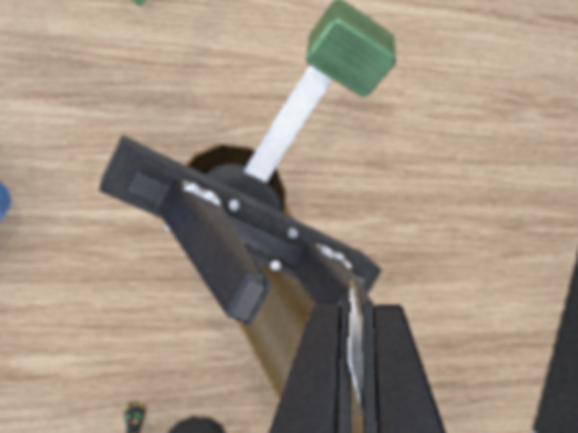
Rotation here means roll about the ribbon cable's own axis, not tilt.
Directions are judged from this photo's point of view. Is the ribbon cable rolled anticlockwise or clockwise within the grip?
Anticlockwise
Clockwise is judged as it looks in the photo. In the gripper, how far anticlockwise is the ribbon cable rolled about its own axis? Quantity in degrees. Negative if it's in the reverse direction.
12
